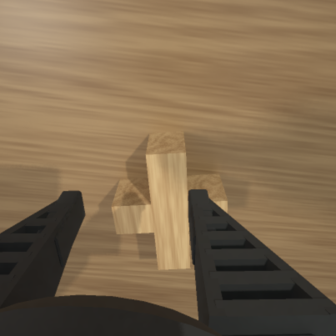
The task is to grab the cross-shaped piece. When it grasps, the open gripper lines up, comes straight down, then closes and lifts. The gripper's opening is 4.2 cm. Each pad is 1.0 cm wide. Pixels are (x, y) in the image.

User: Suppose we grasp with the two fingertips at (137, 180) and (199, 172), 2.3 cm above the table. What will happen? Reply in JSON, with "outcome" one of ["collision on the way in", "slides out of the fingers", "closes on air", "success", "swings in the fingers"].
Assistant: {"outcome": "success"}
